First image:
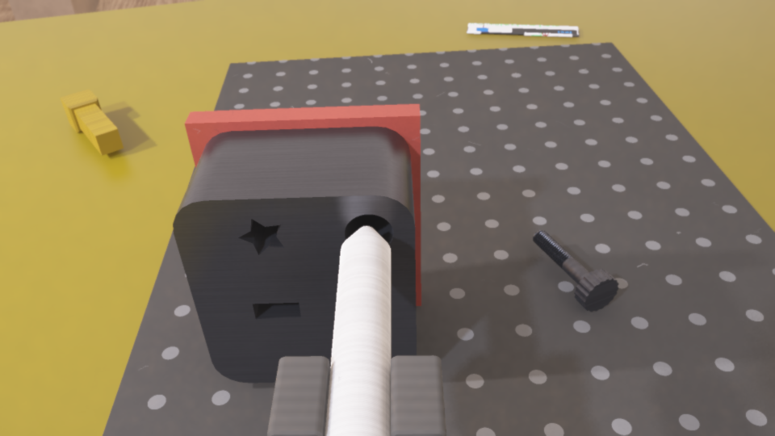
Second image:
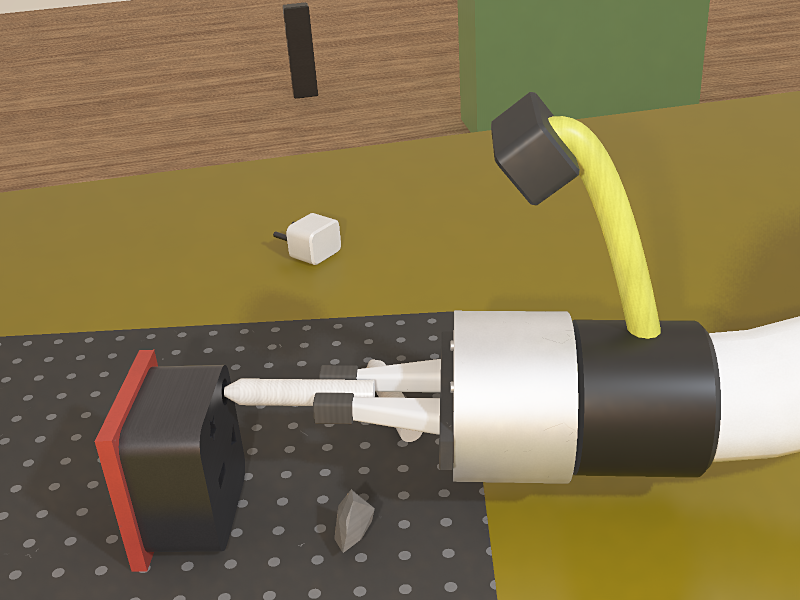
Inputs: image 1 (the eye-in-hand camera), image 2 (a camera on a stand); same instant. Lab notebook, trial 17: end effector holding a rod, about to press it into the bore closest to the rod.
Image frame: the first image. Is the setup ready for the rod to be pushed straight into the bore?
No. Swing the rod's rear end 2° to the near side, pivoting on its tip. Shift the rod 0.6 mm right and 0.5 mm to the far side. Then guide it straight in.
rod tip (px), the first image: (366, 232)
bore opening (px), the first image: (369, 233)
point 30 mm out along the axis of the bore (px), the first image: (366, 318)
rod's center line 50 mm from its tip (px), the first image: (359, 398)
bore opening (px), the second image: (225, 391)
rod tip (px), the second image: (225, 391)
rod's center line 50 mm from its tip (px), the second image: (331, 392)
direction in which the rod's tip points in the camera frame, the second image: [-1.00, -0.01, 0.05]
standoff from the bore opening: 0.2 mm
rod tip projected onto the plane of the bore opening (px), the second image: (224, 391)
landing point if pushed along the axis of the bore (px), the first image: (366, 232)
